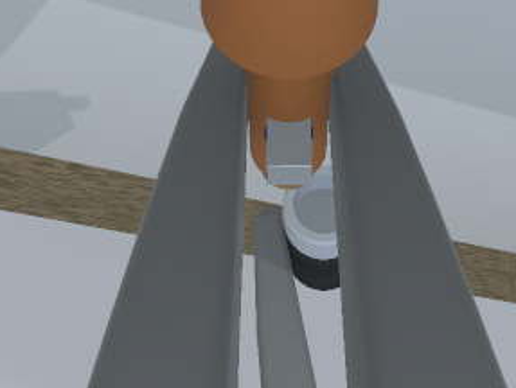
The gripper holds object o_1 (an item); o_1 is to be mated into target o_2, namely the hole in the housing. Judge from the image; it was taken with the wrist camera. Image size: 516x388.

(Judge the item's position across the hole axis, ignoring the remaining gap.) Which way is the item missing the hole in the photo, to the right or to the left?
It's missing it to the left.

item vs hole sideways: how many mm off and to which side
4.8 mm, left

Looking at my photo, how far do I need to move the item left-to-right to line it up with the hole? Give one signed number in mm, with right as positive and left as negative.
+4.8 mm

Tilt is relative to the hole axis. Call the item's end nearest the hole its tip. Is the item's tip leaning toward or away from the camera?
It's leaning toward the camera.

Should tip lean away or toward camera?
away

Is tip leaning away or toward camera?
toward

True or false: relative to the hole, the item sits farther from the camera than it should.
True

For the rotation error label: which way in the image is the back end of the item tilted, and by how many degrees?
Right, 2°
